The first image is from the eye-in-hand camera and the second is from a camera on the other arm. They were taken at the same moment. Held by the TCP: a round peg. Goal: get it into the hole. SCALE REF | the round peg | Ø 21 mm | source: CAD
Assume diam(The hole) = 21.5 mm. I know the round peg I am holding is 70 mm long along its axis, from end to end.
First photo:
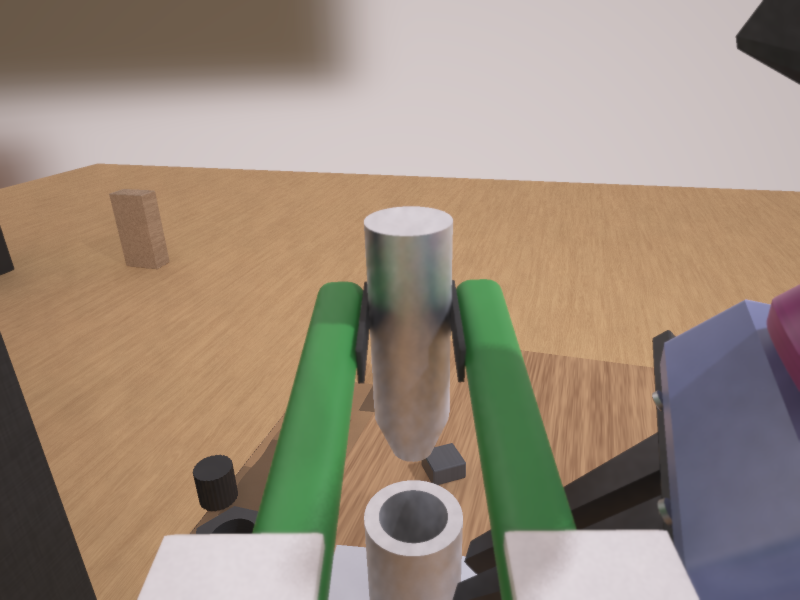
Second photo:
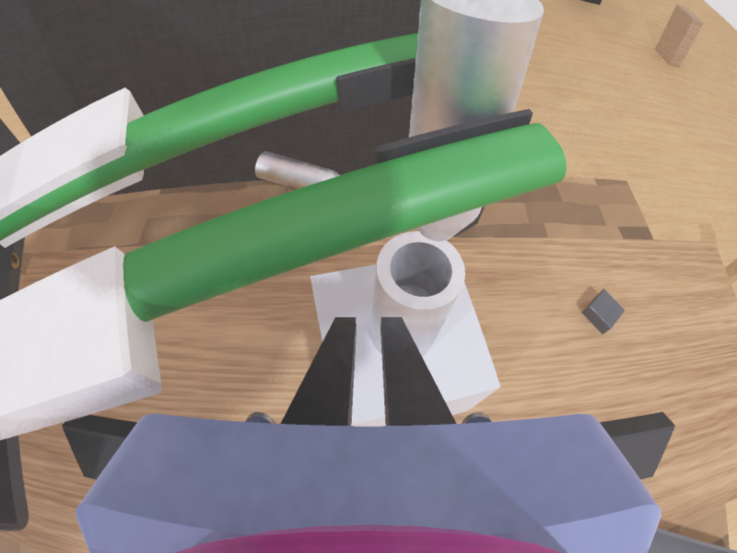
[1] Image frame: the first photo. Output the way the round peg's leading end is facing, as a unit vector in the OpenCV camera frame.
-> [0.02, 0.89, 0.46]
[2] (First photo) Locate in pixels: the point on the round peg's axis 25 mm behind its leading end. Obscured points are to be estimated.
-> (411, 376)
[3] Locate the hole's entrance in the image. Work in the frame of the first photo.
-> (413, 515)
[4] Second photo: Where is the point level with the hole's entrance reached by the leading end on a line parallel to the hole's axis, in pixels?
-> (423, 267)
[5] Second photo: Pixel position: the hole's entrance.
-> (421, 268)
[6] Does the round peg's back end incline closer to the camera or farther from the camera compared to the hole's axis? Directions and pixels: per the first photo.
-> closer
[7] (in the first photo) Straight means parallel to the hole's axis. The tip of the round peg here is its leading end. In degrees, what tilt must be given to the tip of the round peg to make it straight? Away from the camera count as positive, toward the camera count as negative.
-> -2°
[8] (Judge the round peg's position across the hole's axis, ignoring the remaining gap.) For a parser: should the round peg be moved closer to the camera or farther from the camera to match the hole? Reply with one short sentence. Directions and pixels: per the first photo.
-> It should be moved closer to the camera.
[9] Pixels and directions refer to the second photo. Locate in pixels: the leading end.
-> (436, 224)
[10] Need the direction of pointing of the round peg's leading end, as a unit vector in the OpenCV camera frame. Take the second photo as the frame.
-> [0.01, 0.47, 0.88]
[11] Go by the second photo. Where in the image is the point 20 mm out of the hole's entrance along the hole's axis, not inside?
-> (430, 235)
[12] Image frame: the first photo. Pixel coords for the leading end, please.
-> (412, 447)
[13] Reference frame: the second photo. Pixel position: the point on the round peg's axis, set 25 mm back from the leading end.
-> (450, 165)
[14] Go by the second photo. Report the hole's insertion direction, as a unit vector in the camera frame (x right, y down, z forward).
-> [-0.04, 0.48, 0.88]
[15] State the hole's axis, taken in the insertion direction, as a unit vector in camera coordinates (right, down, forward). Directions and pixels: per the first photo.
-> [0.02, 0.91, 0.42]
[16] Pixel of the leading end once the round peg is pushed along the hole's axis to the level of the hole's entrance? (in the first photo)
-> (413, 513)
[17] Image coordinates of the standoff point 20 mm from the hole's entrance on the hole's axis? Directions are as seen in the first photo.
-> (412, 464)
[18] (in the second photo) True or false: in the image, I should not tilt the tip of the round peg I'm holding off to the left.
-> False
